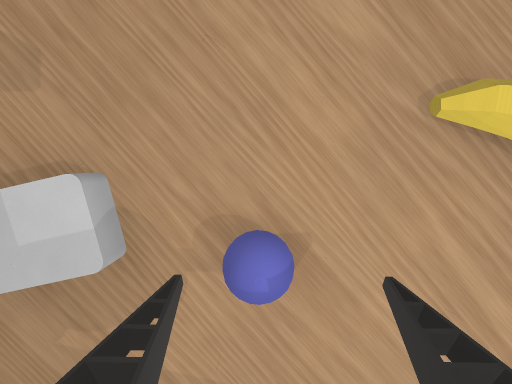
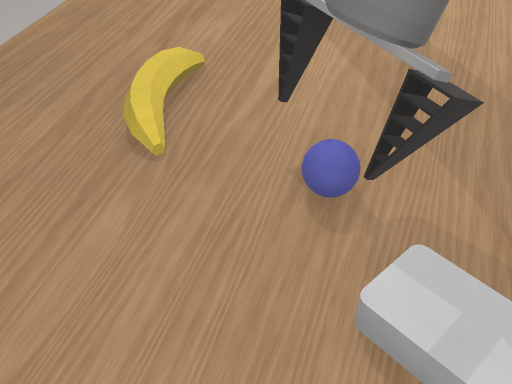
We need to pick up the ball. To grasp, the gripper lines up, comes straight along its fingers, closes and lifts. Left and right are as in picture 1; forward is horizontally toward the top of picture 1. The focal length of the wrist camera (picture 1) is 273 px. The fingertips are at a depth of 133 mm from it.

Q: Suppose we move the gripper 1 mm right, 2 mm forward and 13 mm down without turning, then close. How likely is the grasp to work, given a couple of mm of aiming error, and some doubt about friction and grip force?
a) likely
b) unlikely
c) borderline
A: c

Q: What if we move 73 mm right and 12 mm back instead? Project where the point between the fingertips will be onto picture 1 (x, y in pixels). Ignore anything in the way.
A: (432, 305)

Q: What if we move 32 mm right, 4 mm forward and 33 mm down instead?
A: (332, 251)

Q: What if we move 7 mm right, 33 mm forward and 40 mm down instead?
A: (288, 201)

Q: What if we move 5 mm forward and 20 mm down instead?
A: (279, 256)
